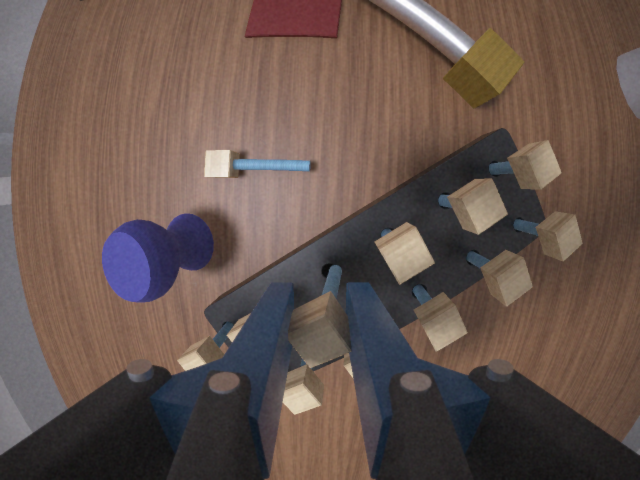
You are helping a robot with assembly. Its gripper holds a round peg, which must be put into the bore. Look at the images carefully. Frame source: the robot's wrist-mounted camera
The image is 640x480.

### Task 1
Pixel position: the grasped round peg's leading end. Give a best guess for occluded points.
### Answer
[335, 270]

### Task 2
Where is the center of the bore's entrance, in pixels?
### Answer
[329, 271]

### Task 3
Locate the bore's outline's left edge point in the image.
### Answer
[321, 270]

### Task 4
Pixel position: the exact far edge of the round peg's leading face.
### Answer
[334, 276]

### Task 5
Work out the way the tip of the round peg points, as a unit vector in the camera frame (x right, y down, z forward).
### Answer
[0.14, -0.26, 0.95]

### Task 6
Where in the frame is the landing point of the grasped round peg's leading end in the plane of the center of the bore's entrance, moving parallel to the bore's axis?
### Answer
[336, 267]

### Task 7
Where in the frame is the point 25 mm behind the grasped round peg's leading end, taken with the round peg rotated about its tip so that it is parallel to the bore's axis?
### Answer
[333, 291]

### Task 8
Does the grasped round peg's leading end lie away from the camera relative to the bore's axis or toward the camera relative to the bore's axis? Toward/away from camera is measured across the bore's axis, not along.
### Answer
Toward

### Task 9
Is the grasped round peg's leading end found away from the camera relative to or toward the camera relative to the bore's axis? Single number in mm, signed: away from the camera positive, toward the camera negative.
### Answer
-2.5

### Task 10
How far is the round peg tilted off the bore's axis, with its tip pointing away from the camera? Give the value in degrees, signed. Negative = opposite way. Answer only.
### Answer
-5

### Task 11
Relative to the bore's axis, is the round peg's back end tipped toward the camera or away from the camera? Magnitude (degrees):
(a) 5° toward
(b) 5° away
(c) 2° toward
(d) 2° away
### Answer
b

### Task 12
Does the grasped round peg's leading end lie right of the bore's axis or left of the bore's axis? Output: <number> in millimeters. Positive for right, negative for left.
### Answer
2.8

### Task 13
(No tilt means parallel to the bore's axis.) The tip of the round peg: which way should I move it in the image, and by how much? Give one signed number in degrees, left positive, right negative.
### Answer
3°

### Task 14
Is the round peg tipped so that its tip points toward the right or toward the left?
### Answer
Its tip points toward the right.

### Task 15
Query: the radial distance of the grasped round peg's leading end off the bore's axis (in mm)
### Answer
3.8
